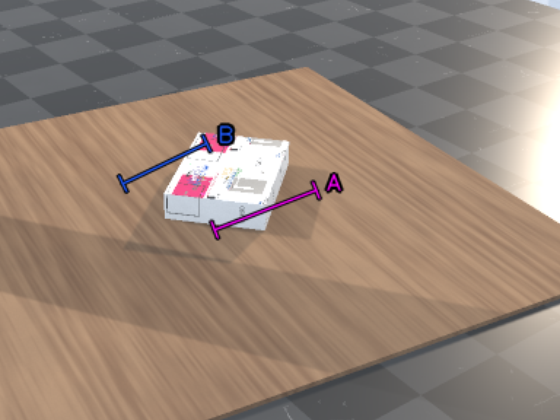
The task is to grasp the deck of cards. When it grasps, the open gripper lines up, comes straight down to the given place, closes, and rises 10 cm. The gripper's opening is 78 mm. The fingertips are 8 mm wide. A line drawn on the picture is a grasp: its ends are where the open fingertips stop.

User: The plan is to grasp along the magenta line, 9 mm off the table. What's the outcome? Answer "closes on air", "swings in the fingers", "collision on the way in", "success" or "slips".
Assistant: slips
